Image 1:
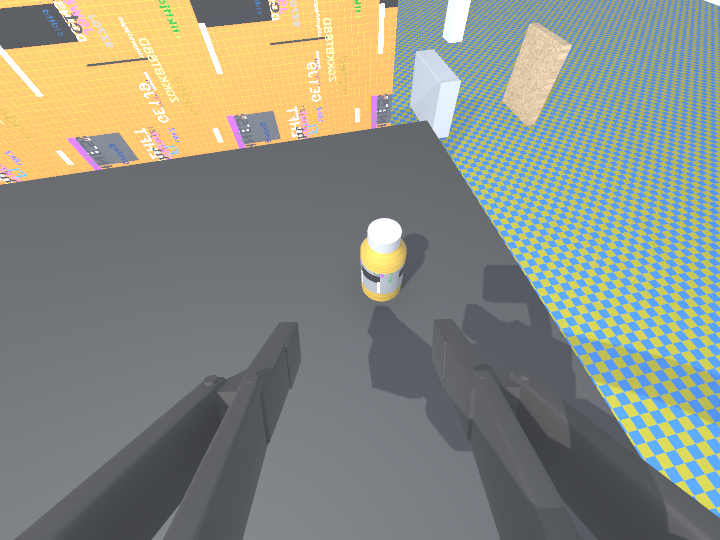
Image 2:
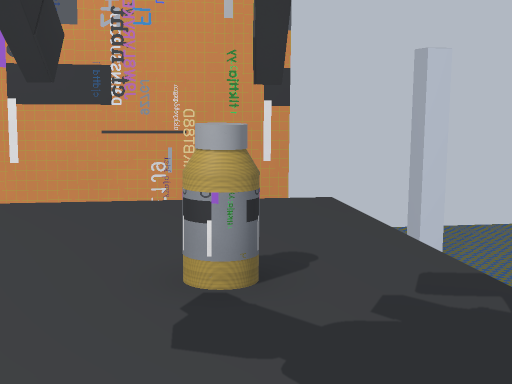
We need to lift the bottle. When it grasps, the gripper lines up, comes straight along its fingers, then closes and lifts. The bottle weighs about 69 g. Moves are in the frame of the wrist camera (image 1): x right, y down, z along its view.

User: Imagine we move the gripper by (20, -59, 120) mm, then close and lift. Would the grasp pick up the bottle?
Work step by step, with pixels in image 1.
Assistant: Open fingertips: (346, 249) and (423, 248)
Their height above the table: 46 mm
Way in: clear.
The fingers overlap it by 42 mm from their tips.
Width at the pads: 40 mm
Once gripped, the pads press on it head-on.
Weight: about 69 g
Center of mass: (382, 263)
The pads can hold that.
Answer: Yes
